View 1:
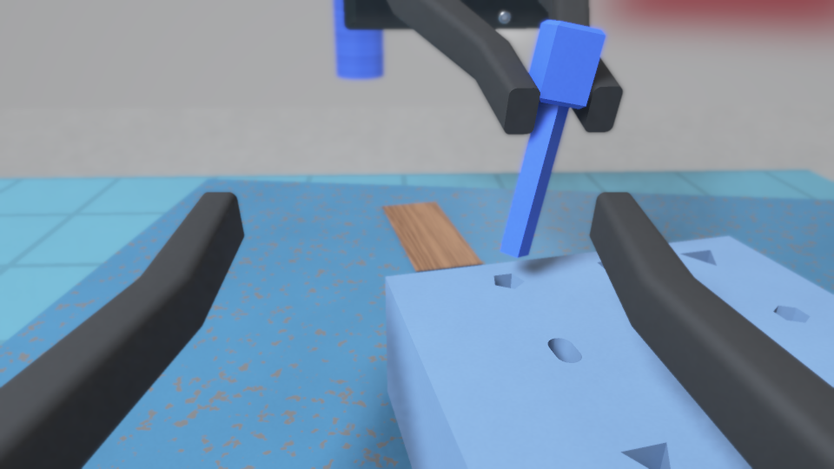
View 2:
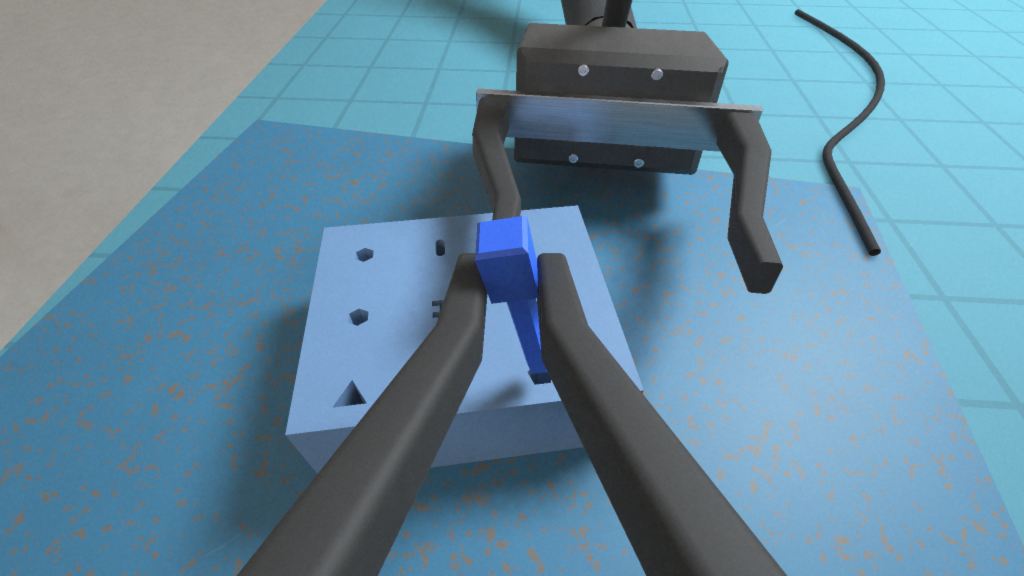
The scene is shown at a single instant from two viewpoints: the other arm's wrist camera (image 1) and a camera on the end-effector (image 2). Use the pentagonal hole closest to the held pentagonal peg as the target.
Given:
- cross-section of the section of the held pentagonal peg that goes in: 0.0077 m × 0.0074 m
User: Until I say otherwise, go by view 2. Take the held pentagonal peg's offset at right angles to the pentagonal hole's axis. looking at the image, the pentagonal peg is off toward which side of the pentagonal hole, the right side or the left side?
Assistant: the left side

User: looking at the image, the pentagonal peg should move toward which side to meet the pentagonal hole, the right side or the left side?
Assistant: the right side

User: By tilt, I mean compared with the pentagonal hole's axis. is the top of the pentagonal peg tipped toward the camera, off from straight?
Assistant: yes

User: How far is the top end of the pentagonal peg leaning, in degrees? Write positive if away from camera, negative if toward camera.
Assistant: -4°

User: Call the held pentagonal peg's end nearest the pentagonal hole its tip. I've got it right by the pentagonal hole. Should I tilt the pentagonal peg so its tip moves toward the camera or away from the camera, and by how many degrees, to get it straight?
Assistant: Tip toward the camera, 4°

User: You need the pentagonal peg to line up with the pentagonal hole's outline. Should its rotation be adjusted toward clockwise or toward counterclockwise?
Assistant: It should be adjusted toward counterclockwise.

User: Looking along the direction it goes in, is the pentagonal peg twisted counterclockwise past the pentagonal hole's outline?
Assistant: No.

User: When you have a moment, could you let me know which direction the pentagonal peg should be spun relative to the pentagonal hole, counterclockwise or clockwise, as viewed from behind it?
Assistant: Counterclockwise

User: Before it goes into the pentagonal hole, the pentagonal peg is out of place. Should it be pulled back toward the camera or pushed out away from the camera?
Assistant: Pushed out

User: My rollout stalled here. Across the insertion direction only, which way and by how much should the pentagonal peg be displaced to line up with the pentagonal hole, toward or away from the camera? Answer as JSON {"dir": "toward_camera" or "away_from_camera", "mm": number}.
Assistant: {"dir": "away_from_camera", "mm": 1.2}

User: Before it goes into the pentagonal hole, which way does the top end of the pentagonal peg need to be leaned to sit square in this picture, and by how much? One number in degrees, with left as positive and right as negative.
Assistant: -10°

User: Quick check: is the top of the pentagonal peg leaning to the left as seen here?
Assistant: Yes.
